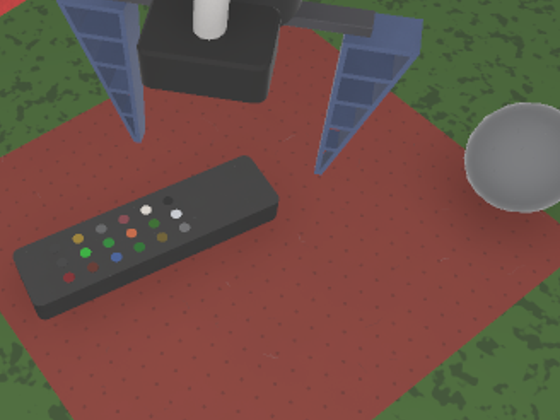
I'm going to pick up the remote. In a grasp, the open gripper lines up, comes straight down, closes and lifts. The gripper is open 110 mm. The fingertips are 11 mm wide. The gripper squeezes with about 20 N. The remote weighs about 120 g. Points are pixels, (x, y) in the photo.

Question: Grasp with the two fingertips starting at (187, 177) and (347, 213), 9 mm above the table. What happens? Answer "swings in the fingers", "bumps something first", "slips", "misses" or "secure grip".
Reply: slips
